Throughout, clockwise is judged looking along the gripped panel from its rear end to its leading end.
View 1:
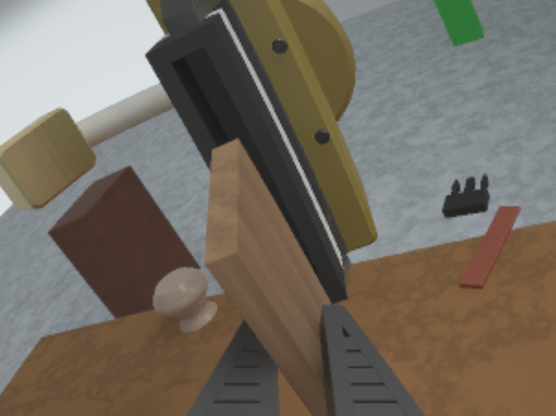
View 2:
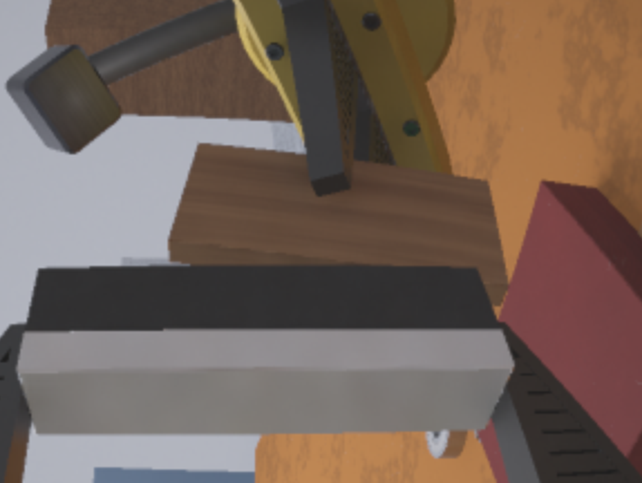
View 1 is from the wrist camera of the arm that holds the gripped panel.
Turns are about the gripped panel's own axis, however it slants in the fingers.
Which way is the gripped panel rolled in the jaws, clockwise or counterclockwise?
counterclockwise

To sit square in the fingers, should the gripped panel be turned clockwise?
yes
